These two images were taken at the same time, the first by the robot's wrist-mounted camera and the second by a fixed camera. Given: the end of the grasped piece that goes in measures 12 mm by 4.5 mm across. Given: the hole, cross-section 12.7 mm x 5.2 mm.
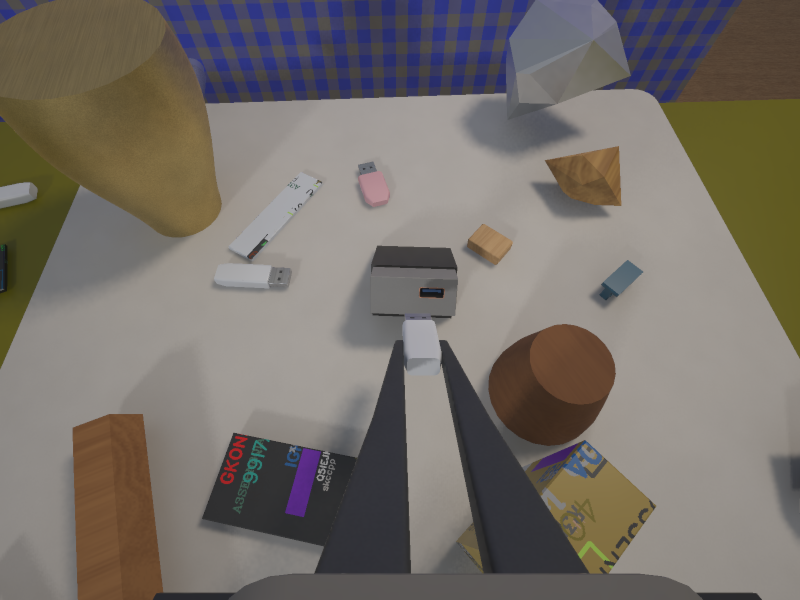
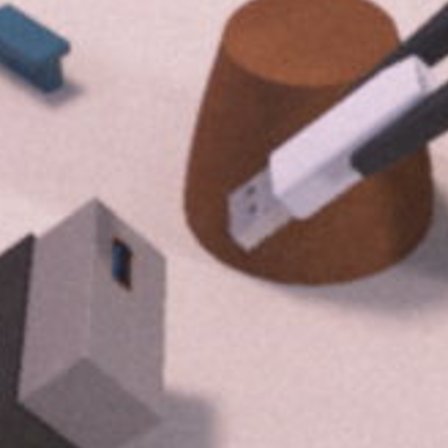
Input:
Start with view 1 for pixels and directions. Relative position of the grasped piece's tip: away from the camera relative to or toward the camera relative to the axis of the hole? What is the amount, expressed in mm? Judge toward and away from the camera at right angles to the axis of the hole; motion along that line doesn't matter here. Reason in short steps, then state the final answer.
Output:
View 1: leading end at x=417, y=317, hole at x=431, y=292
View 2: leading end at x=237, y=223, hole at x=122, y=263
Let g be the gap along the axis, d the offset away from view 1's camera, and s the offset to the right in view 1
s ≈ -8.0 mm
In view 1 it looks 10.5 mm out along the axis: 0.35 g + 0.93 d + 0.05 s = 10.5
In view 2 it looks 21.8 mm out along the axis: 0.89 g + 0.29 d + 0.36 s = 21.8
Solving: g = 27.3 mm, d = 1.5 mm
=> Away, 1.5 mm

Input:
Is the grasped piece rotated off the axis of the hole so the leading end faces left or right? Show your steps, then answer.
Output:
Leading end at x=417, y=317
30 mm back along its center line: x=421, y=346
If it were straight, that would be at x=418, y=348
The difference has a component of 2.6 px right
At about 2.52 px/mm, that's 2.6 / 2.52 = 1.0 mm
Its rear end leans asin(1.0 / 30) = 2° that way, so its leading end points left
=> Left

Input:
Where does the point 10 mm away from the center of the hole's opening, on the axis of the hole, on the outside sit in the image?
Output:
x=432, y=299

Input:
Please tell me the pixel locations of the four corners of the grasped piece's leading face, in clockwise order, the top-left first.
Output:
x=404, y=313, x=430, y=313, x=430, y=322, x=404, y=322

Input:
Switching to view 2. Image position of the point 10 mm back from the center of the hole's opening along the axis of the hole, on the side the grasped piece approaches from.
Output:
x=160, y=237

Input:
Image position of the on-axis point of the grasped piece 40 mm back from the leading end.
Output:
x=403, y=101

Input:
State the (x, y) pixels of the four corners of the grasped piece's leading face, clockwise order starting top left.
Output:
x=227, y=196, x=243, y=209, x=247, y=251, x=231, y=237

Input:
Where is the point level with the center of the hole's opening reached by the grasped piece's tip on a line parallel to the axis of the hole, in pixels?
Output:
x=129, y=296

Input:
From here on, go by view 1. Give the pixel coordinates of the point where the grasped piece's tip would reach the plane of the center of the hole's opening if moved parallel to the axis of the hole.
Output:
x=416, y=296
